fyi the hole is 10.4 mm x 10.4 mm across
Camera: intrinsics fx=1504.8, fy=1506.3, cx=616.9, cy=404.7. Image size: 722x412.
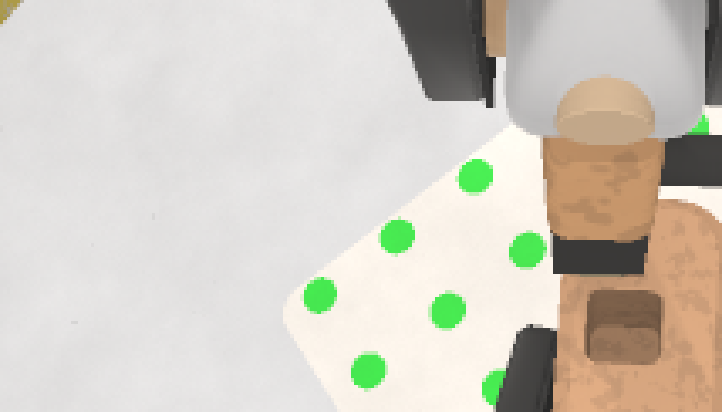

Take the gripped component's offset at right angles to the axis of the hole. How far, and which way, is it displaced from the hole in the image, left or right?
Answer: 3 mm left
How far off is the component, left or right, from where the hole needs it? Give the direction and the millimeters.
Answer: 3 mm left
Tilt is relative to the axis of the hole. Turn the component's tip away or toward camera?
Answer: toward
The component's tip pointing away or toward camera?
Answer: away
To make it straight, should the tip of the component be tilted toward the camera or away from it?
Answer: The tip should be tilted 2° toward the camera.
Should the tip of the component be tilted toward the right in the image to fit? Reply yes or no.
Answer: yes
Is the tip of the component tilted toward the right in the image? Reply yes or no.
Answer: no
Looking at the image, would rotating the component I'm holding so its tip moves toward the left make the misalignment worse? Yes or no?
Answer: Yes
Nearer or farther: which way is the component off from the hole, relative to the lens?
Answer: Farther
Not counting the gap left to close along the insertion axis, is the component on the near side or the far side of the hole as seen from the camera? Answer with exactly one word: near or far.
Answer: far
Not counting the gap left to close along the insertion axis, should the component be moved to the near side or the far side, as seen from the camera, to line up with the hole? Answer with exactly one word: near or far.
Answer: near
